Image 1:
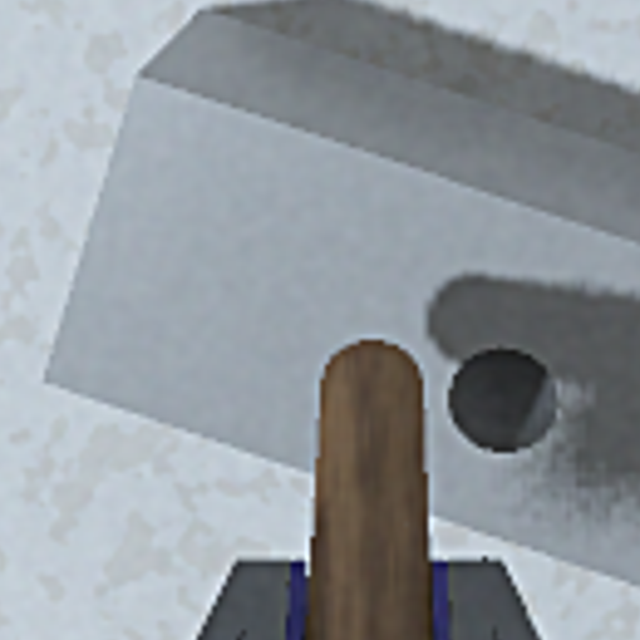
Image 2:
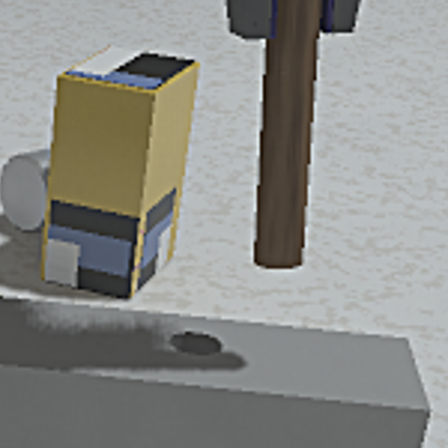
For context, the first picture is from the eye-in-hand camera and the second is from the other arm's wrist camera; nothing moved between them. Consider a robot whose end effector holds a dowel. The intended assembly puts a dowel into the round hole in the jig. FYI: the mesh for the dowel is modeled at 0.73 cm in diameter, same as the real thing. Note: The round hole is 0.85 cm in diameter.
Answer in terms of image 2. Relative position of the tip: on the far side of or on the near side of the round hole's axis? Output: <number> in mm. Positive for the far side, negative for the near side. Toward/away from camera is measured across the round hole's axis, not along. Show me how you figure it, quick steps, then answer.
Image 2: tip at (278, 261), round hole at (196, 343)
Image 1: tip at (372, 387), round hole at (502, 400)
Let g be the gap along the axis, d the offset away from image 2's camera, and s the offset to the right in image 2
s ≈ 10.4 mm
In image 2 it looks 13.7 mm out along the axis: 0.91 g + 0.41 d - 0.01 s = 13.7
In image 1 it looks 0.3 mm out along the axis: 0.31 g + 0.91 d - 0.28 s = 0.3
Solving: g = 16.0 mm, d = -1.9 mm
Answer: -1.9
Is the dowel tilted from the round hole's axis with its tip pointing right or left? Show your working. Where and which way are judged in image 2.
Tip at (278, 261)
30 mm back along its center line: (290, 56)
If it were straight, that would be at (314, 59)
The difference has a component of 23.8 px left
At about 7.23 px/mm, that's 23.8 / 7.23 = 3.3 mm
Its back end leans asin(3.3 / 30) = 6° that way, so its tip points right
Answer: right
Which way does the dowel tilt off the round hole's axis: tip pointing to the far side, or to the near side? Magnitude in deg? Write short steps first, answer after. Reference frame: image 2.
If it were straight, the dowel would be seen about 69° from end-on
It's seen about 72° from end-on
Its back end leans 72 - 69 = 3° to the far side, so its tip points to the near side
Answer: near side, 3°
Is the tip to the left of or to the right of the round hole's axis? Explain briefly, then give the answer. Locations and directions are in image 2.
Tip at (278, 261), round hole at (196, 343)
Gap along the axis ≈ 16.0 mm
Pushed straight in, it lands at (260, 357)
Its miss has a component of 66.2 px right
Scale that way ≈ 6.39 px/mm
Offset = 66.2 / 6.39 = 10.4 mm
Answer: right
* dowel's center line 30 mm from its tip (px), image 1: (369, 579)
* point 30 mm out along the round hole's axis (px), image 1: (485, 540)
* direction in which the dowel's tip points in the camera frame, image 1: [0.04, -0.28, 0.96]
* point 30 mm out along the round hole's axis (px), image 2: (224, 158)
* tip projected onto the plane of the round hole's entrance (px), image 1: (390, 324)
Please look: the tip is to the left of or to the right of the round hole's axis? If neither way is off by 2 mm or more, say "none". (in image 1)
left
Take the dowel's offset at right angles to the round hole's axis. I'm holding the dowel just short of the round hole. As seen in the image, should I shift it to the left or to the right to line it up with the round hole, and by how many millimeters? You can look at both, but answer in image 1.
To the right, 9.7 mm
